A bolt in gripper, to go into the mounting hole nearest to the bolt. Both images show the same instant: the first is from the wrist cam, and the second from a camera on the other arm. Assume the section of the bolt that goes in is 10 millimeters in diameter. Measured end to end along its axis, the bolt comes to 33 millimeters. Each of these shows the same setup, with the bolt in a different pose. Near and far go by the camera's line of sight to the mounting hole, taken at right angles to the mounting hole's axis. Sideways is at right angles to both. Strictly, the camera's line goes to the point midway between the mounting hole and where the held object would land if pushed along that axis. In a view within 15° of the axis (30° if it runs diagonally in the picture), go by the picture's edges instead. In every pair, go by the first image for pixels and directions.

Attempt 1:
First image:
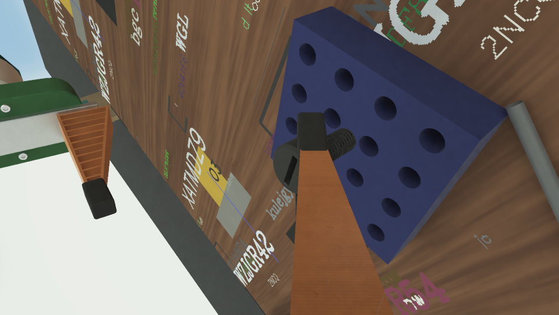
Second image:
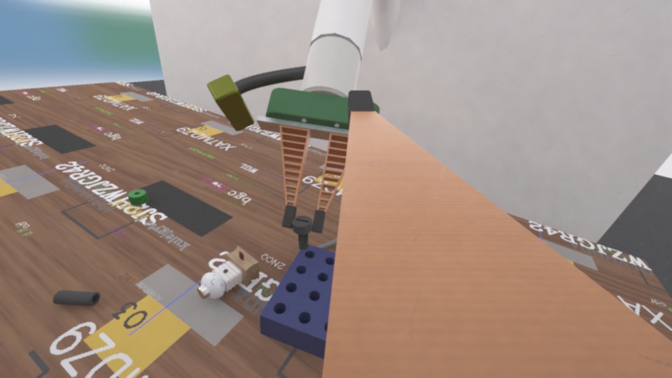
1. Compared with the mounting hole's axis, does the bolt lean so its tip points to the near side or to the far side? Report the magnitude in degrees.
Far side, 7 degrees

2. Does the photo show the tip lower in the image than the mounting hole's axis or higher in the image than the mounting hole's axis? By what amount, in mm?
Lower, 2 mm

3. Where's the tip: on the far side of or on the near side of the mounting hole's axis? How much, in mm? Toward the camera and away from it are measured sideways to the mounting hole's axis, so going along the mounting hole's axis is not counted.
Near side, 1 mm

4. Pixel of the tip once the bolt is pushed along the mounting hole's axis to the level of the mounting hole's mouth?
(389, 110)

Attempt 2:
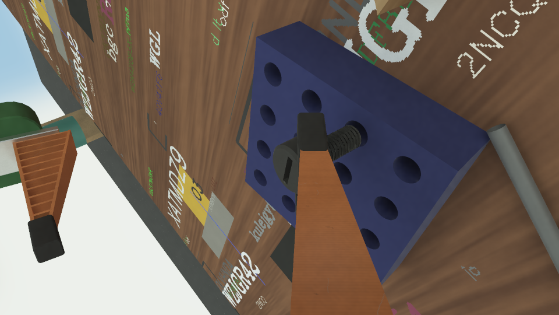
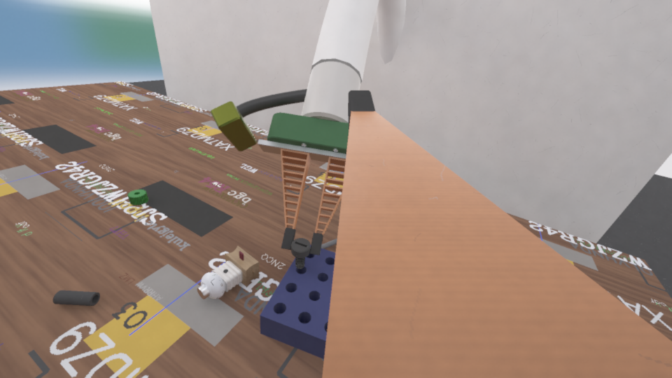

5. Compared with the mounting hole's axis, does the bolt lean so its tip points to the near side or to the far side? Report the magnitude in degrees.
Near side, 3 degrees

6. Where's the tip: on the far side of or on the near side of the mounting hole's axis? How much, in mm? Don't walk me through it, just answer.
Near side, 3 mm

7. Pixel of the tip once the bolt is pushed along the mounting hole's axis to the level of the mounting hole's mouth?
(359, 131)

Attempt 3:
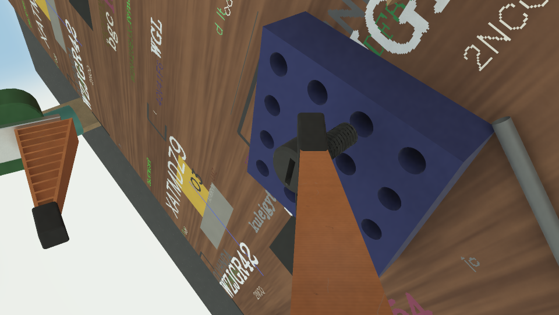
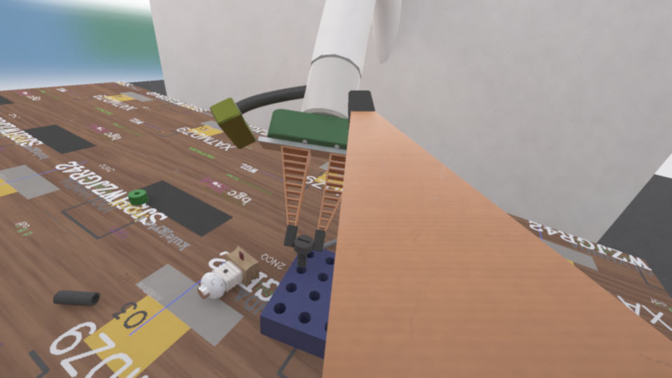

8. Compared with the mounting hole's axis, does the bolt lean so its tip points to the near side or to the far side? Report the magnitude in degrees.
0 degrees

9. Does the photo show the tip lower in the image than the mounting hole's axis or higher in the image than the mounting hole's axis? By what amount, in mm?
0 mm

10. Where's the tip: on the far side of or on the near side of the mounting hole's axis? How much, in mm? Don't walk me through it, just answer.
0 mm

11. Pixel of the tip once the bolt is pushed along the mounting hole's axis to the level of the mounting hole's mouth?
(361, 124)

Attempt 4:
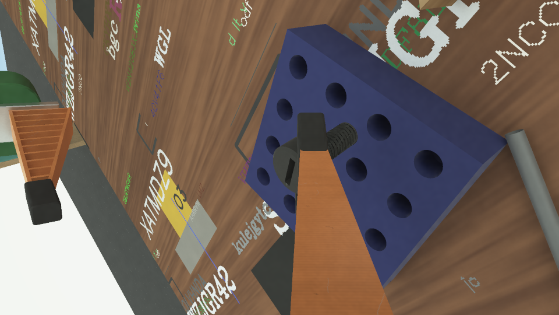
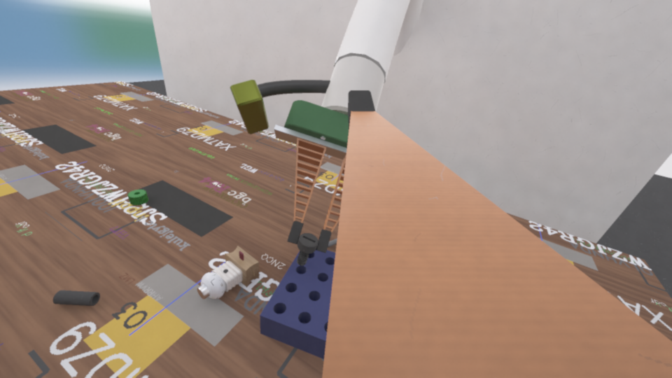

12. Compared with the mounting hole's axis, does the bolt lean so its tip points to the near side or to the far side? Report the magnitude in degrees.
Near side, 7 degrees

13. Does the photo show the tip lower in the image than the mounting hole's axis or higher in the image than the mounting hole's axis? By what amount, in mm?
Higher, 3 mm

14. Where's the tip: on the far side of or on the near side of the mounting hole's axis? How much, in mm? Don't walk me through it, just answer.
Far side, 3 mm

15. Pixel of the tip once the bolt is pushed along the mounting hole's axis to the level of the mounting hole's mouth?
(370, 123)

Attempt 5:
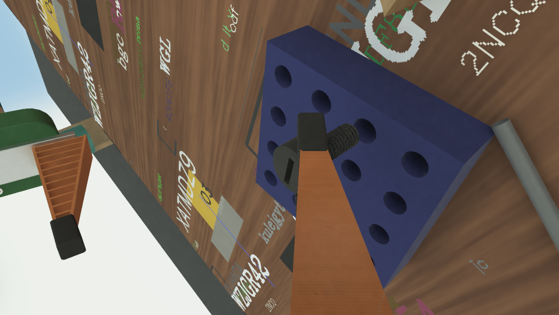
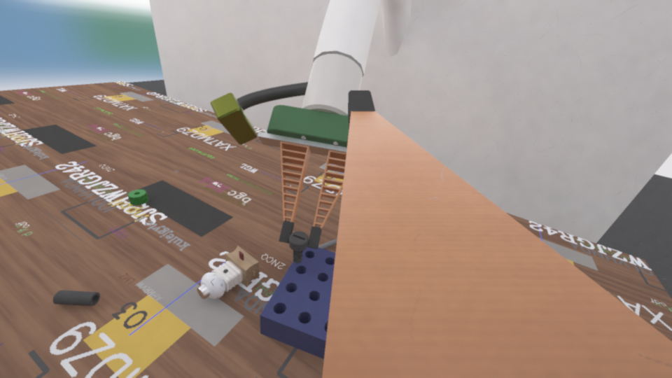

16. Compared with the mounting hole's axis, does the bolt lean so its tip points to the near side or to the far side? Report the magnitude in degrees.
Near side, 2 degrees

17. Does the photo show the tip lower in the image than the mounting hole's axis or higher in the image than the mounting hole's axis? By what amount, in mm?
Higher, 2 mm

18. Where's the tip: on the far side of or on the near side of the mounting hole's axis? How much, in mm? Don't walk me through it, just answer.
Near side, 5 mm

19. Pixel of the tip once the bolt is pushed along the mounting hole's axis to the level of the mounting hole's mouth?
(368, 121)

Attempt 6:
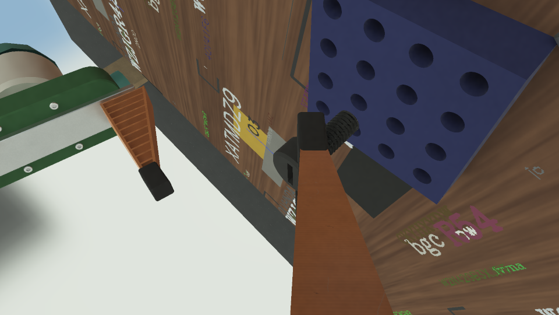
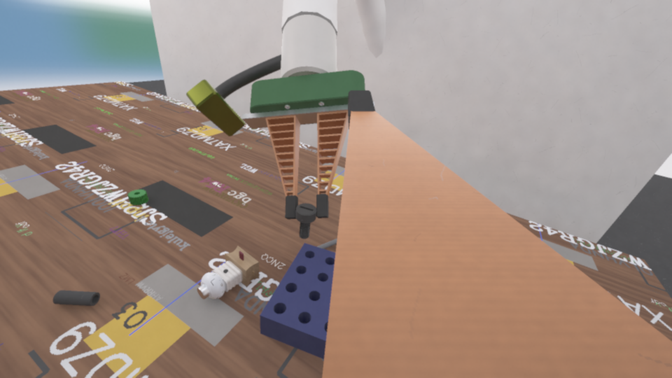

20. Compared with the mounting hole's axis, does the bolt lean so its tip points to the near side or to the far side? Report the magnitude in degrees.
0 degrees

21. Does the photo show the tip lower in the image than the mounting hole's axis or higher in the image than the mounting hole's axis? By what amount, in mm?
0 mm

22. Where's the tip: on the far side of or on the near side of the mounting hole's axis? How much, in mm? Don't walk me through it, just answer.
0 mm

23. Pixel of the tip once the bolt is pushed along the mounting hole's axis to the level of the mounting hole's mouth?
(419, 55)
